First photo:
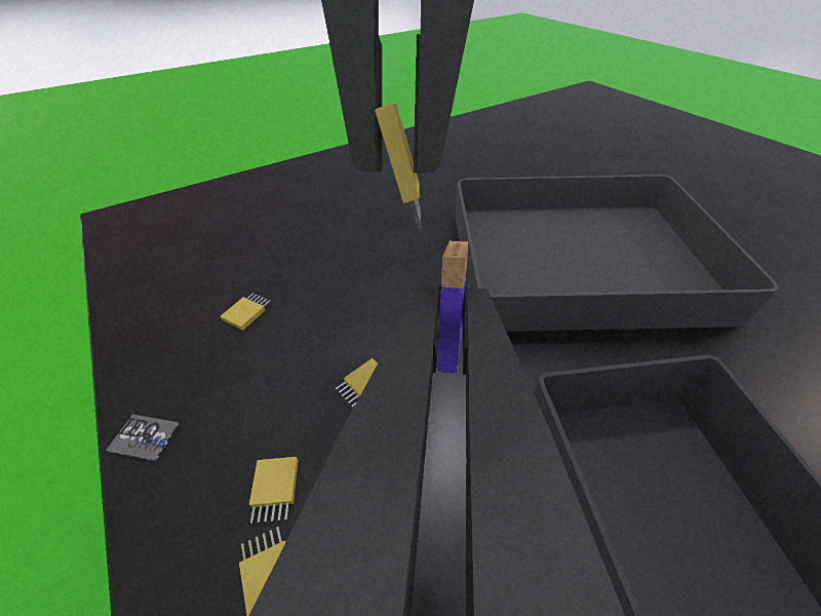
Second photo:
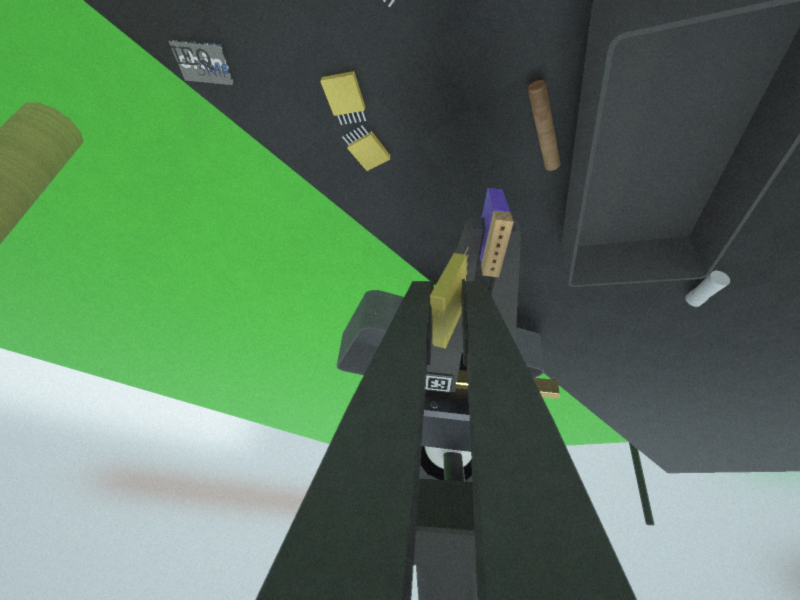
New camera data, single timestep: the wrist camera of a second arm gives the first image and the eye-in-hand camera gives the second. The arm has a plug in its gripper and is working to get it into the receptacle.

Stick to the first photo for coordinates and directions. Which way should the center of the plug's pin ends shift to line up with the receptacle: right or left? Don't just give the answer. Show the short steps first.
Tip at (419, 219), receptacle at (456, 248)
Gap along the axis ≈ 9.3 mm
Pushed straight in, it lands at (419, 249)
Its miss has a component of 37.5 px left
Scale that way ≈ 3.16 px/mm
Offset = 37.5 / 3.16 = 11.9 mm
Final answer: Right
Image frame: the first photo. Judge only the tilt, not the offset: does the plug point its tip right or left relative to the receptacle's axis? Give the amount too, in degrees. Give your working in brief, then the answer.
Tip at (419, 219)
30 mm back along its center line: (389, 115)
If it were straight, that would be at (422, 111)
The difference has a component of 32.1 px left
At about 3.6 px/mm, that's 32.1 / 3.6 = 8.9 mm
Its rear end leans asin(8.9 / 30) = 17° that way, so its tip points right
Final answer: Right, 17°
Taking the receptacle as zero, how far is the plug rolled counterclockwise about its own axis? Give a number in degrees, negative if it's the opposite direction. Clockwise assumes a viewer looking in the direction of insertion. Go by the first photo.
8
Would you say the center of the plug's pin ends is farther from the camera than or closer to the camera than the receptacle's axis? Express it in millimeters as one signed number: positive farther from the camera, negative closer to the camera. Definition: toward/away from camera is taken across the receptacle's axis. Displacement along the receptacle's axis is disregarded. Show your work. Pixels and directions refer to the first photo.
The first photo: tip at (419, 219), receptacle at (456, 248)
The second photo: tip at (466, 266), receptacle at (497, 249)
Let g be the gap along the axis, d the offset away from the first photo's camera, and s the offset to the right in the first photo
s ≈ -11.9 mm
In the first photo it looks 8.3 mm out along the axis: 0.98 g + 0.21 d + 0.01 s = 8.3
In the second photo it looks 3.4 mm out along the axis: 0.45 g - 0.85 d + 0.27 s = 3.4
Solving: g = 9.2 mm, d = -2.9 mm
Final answer: -2.9
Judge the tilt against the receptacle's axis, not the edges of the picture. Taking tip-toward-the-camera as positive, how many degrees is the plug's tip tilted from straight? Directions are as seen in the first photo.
-8 degrees
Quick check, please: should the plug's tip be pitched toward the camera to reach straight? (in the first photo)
Yes
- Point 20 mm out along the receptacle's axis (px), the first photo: (460, 183)
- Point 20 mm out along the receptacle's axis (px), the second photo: (503, 275)
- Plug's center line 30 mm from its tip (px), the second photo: (440, 318)
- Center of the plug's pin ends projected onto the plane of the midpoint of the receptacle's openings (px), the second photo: (465, 255)
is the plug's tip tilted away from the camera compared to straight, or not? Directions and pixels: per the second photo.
no
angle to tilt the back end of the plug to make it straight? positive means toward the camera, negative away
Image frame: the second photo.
+4°
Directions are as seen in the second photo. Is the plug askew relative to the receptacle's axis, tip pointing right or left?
Right
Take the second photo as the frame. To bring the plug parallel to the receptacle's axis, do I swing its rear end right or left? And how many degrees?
Right, 19°
